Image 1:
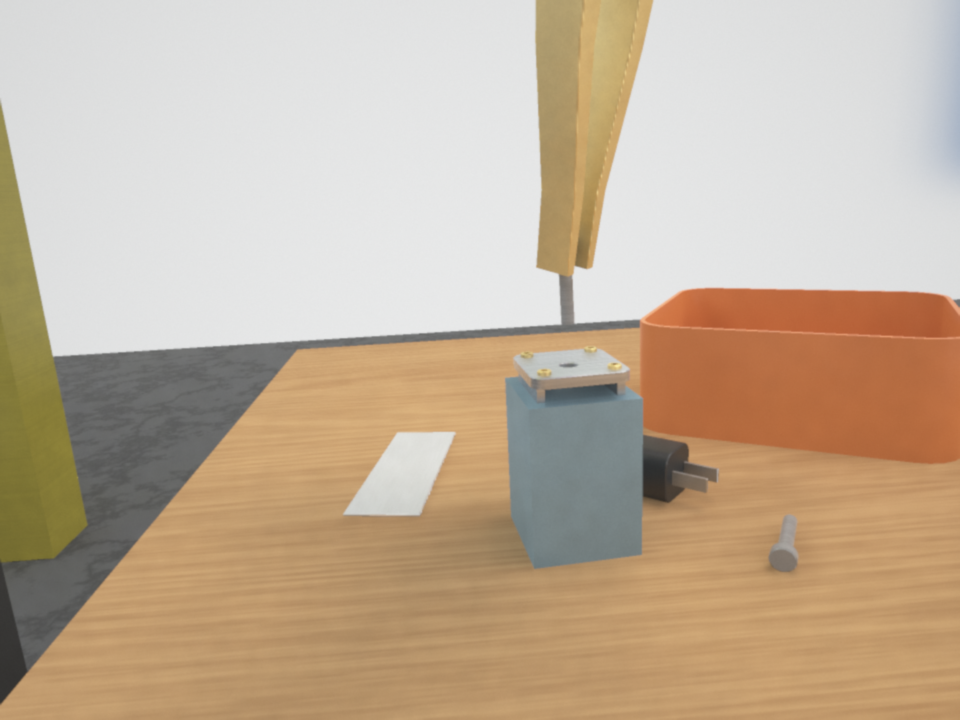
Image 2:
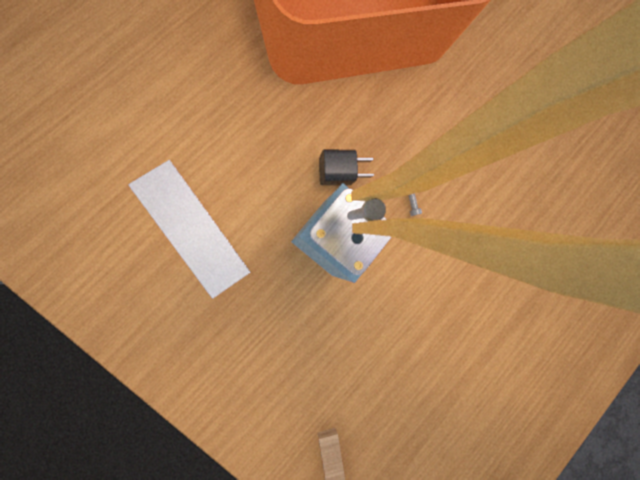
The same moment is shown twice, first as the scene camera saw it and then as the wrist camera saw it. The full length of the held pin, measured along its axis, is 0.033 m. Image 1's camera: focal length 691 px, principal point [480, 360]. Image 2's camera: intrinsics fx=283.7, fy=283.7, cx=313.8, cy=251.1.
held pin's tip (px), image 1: [567, 323]
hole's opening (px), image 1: [568, 364]
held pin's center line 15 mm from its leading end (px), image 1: [566, 285]
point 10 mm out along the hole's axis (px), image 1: [568, 339]
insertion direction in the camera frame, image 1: [0.05, 0.97, 0.24]
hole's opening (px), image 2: [357, 237]
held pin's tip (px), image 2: [351, 215]
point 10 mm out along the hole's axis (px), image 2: [363, 236]
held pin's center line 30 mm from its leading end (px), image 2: [372, 210]
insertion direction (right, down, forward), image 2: [-0.16, 0.01, 0.99]
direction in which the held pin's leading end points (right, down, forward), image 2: [-0.17, -0.05, 0.98]
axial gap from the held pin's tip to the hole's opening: 14 mm
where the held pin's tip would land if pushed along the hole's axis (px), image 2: [344, 218]
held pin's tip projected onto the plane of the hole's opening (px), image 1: [568, 356]
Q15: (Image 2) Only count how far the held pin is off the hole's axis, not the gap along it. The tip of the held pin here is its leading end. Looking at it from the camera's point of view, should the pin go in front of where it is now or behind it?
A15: behind
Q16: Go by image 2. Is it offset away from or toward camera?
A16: Toward
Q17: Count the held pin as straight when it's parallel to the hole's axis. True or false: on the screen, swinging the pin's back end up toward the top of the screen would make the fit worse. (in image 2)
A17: False
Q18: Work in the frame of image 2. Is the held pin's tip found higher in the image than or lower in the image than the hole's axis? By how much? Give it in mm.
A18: higher, 13 mm
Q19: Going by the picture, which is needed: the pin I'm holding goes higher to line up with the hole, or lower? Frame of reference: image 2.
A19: lower
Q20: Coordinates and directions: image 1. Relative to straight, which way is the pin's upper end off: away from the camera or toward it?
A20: Its upper end is off toward the camera.
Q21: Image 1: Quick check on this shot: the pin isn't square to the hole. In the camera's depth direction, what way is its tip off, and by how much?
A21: Away from the camera, 3.6°
